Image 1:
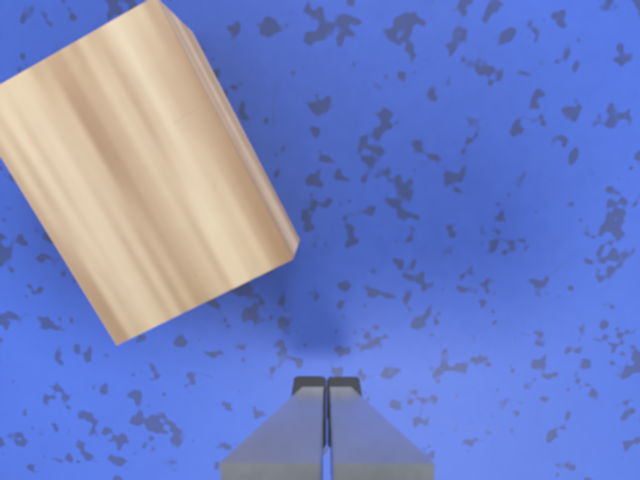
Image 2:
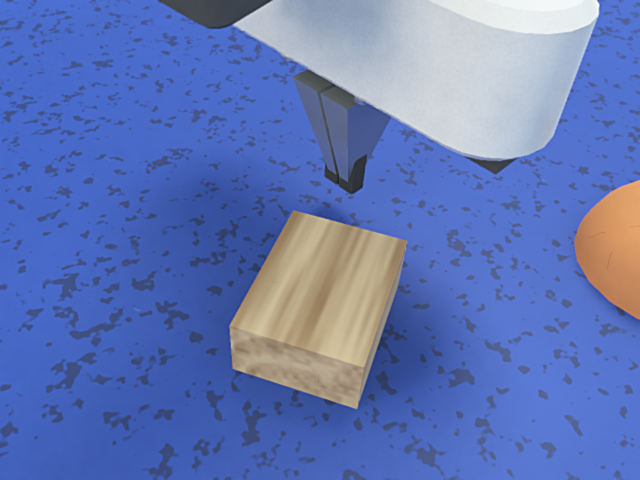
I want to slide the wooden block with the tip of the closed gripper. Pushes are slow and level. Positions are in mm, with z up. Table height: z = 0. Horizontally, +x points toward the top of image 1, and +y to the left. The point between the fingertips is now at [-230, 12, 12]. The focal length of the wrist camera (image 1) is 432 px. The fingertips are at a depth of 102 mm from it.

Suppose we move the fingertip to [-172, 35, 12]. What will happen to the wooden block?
It slides, and turns counterclockwise by about 35° (seen from above).

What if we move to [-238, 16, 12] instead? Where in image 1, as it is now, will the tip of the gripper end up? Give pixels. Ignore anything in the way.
[310, 420]

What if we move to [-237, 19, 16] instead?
[298, 425]
